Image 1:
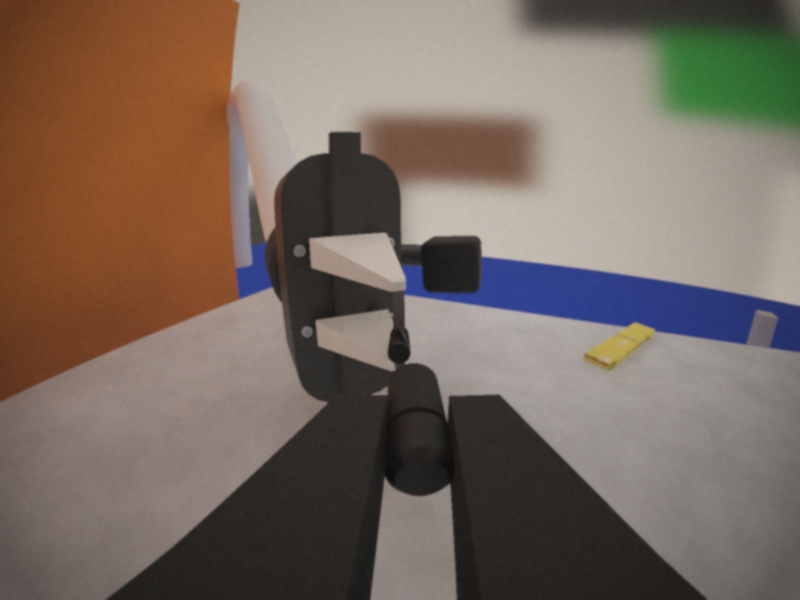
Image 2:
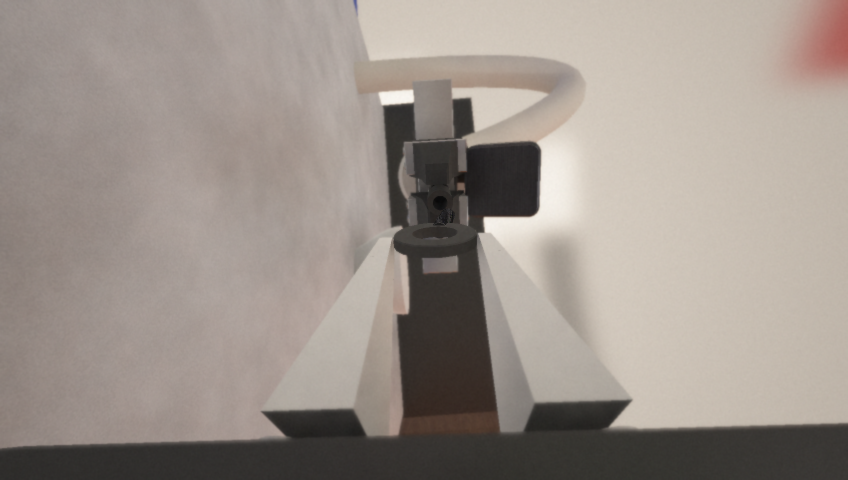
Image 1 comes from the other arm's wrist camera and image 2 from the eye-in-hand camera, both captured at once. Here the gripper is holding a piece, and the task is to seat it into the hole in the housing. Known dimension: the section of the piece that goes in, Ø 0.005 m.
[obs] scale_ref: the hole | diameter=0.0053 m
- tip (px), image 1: [399, 353]
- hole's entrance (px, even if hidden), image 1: [412, 385]
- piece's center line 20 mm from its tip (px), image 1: [399, 333]
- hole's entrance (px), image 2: [440, 203]
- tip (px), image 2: [448, 215]
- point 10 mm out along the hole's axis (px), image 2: [440, 209]
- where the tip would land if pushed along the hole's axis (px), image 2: [446, 209]
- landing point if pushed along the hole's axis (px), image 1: [399, 374]

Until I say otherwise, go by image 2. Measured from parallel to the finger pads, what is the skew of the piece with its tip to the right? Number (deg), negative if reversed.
+10.4

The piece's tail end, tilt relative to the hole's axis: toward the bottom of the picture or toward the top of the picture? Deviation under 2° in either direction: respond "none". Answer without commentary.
none

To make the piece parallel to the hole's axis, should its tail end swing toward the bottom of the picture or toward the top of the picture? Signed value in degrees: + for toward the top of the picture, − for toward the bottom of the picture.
-0.2

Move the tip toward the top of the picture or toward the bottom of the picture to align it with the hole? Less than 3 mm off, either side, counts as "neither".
neither

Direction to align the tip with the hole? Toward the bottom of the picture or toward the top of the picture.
up

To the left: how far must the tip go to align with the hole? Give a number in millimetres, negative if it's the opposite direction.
+2.5

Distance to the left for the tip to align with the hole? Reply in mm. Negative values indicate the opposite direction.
+2.5

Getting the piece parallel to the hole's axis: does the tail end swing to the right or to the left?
right

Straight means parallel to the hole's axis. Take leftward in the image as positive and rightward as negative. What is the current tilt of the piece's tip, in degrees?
-10.1°

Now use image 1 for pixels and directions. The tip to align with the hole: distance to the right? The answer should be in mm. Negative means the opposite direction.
+2.3

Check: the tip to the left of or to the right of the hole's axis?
left
